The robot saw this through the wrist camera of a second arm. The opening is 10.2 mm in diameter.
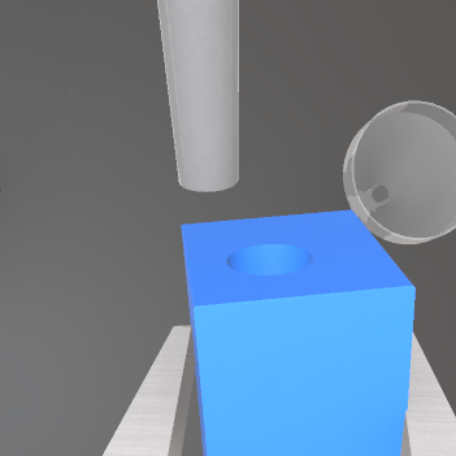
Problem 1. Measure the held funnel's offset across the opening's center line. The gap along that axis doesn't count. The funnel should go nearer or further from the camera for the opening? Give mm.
Nearer, 0.9 mm.

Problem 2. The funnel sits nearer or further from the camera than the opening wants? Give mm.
Further, 0.9 mm.

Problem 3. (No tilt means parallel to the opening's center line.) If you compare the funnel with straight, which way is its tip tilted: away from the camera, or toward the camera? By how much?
Away from the camera, 7 degrees

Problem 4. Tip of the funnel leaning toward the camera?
No

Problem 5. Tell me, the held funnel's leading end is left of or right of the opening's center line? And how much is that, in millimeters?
Left, 6.5 mm

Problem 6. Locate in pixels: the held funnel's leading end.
[208, 180]

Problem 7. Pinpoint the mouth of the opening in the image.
[269, 258]

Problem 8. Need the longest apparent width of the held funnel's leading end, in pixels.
59 px

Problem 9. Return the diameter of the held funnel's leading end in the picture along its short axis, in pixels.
22 px

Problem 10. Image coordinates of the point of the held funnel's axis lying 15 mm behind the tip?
[200, 37]

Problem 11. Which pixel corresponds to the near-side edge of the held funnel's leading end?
[208, 191]

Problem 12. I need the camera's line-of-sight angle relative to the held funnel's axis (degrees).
69°

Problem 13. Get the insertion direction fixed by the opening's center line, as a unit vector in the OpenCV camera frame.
[0.05, 0.86, 0.50]

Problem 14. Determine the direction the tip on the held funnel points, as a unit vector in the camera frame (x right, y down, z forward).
[0.02, 0.80, 0.60]

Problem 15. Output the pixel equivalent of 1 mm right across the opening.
8.5

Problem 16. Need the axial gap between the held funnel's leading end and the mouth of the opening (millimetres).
9.4 mm

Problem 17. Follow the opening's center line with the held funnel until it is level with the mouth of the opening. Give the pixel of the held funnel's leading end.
[214, 259]

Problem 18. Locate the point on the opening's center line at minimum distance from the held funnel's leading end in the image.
[266, 179]
